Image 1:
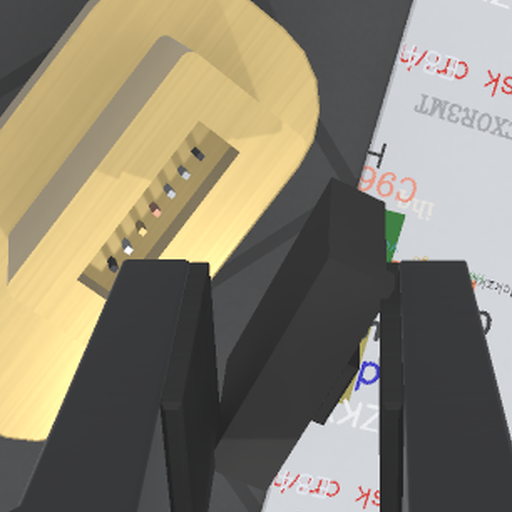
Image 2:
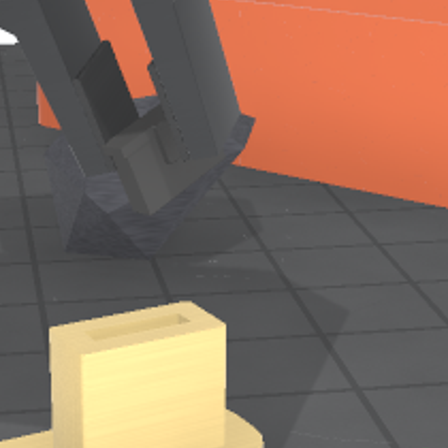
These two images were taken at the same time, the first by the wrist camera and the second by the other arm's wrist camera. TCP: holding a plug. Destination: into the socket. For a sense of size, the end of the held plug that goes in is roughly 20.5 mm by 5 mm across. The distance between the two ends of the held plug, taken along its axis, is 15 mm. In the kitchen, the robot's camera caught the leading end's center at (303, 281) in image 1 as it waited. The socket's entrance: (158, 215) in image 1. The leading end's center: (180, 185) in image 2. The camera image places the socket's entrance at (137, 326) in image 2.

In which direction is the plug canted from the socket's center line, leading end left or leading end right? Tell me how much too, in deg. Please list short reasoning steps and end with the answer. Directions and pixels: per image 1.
Leading end at (303, 281)
10 mm back along its center line: (298, 345)
If it were straight, that would be at (327, 310)
The difference has a component of 28.2 px left
At about 12.29 px/mm, that's 28.2 / 12.29 = 2.3 mm
Its tail end leans asin(2.3 / 10) = 13° that way, so its leading end points right
=> 13° right

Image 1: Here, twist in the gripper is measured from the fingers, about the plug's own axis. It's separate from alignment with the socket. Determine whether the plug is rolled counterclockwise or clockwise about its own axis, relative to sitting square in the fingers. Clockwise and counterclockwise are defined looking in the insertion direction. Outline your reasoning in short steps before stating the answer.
Across its leading end, its midline runs from (277, 270) to (329, 293)
Square in the fingers, that would run from (274, 281) to (332, 281)
So it's rolled about 28° clockwise
=> Clockwise

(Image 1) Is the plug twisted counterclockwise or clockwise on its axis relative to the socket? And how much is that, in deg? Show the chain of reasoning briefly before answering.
Across its leading end, its midline runs from (277, 270) to (329, 293)
Matched to the socket, that would run from (281, 265) to (325, 298)
So it's rolled about 14° counterclockwise
=> 14° counterclockwise

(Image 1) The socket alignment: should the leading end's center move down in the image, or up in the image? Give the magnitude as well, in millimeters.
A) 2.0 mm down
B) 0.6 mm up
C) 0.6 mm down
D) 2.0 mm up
B

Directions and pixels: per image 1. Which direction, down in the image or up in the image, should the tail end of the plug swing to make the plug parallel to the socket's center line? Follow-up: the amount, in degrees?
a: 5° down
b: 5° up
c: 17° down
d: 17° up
d

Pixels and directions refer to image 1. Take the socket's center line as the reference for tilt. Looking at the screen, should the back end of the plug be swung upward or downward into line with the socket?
upward

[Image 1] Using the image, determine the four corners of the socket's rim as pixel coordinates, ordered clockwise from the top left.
(198, 120), (240, 152), (119, 309), (76, 279)

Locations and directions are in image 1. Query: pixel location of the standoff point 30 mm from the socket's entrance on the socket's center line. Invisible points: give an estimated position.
(193, 281)

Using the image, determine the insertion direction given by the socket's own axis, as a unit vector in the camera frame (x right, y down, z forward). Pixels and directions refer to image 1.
[-0.25, -0.26, 0.93]

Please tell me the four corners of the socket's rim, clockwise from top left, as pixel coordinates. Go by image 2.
(83, 331), (178, 313), (191, 321), (95, 341)

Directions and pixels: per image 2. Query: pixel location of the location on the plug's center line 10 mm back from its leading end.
(162, 139)

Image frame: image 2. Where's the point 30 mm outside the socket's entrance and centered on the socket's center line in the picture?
(135, 179)

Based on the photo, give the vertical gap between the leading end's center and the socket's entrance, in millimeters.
29.9

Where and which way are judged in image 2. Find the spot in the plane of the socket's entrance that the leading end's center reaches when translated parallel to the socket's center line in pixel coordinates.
(181, 334)

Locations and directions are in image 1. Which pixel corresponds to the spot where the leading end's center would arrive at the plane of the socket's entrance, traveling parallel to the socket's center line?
(248, 217)

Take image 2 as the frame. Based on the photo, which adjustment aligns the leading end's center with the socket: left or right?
Left
